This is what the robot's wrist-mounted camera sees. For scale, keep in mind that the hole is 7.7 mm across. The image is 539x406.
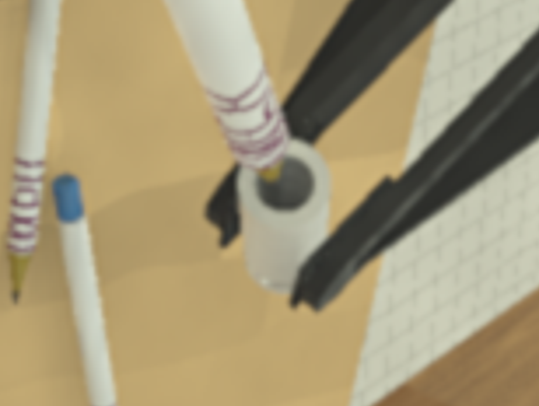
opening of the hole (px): (284, 183)
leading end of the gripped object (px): (275, 182)
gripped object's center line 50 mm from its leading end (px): (214, 28)
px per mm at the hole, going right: 7.9
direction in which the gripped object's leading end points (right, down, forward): [0.19, 0.31, 0.93]
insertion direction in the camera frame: [0.08, 0.27, 0.96]
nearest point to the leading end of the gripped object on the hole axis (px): (284, 181)
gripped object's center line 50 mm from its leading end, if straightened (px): (272, 46)
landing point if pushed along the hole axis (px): (275, 183)
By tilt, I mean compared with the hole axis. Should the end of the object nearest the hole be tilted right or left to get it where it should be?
left
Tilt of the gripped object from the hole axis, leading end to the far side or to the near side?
near side
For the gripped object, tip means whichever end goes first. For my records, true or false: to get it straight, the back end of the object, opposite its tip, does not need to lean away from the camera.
True
